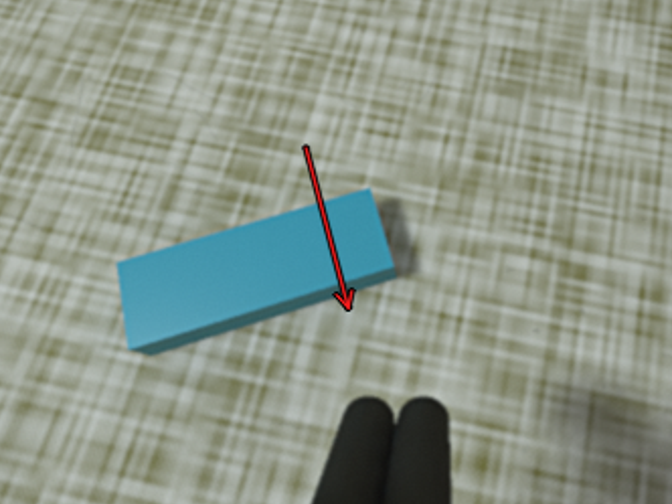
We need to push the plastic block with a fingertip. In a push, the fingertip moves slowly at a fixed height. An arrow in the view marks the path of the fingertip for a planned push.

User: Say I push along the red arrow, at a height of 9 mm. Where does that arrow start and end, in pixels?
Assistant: From (305, 147) to (348, 308)

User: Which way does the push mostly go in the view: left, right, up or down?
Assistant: down

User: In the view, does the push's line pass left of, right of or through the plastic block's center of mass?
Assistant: Right of it

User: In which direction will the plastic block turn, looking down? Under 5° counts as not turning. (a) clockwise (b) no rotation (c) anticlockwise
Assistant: a
